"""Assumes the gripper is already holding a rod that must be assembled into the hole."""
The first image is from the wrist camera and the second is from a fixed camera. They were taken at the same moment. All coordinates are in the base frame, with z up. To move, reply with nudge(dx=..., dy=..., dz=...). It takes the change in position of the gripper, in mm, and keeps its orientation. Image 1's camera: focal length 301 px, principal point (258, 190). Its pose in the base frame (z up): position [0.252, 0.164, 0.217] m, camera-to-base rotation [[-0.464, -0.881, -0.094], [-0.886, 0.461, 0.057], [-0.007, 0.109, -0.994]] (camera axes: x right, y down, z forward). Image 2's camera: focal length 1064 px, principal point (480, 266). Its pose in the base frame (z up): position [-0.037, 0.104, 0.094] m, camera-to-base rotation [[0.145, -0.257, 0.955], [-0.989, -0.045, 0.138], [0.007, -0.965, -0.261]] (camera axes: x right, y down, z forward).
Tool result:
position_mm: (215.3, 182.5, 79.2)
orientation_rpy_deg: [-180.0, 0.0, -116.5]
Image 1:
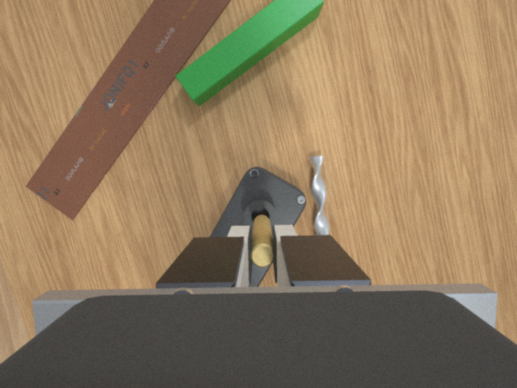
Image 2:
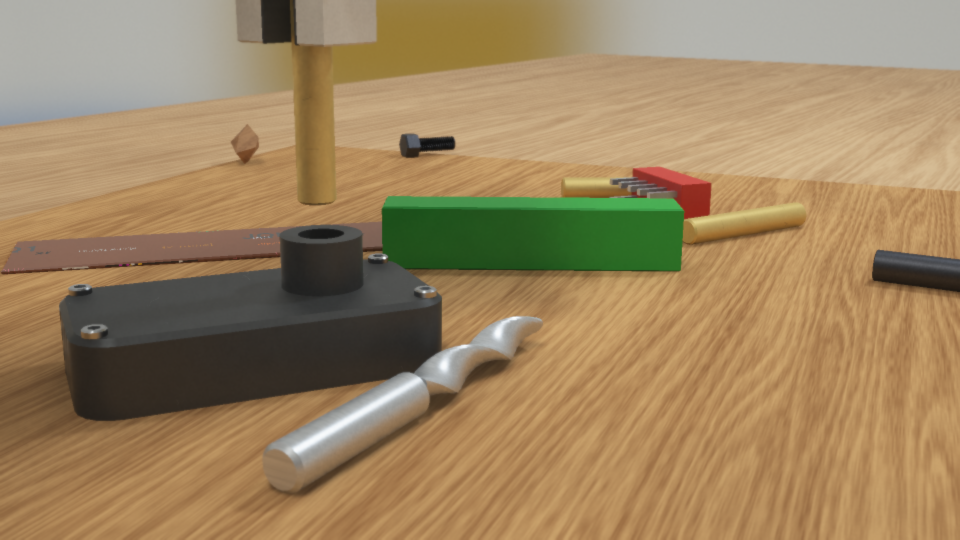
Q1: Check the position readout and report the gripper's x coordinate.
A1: 215.3
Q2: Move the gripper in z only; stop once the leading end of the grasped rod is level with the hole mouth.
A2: nudge(dx=0.0, dy=0.0, dz=-8.7)
